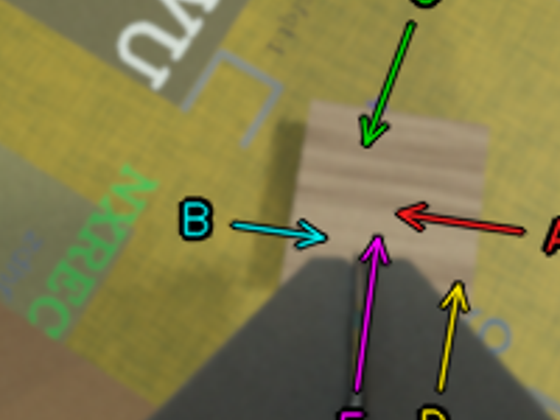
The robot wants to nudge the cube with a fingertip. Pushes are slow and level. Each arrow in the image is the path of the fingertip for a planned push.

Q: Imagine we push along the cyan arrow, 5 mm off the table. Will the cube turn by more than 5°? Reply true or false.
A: true
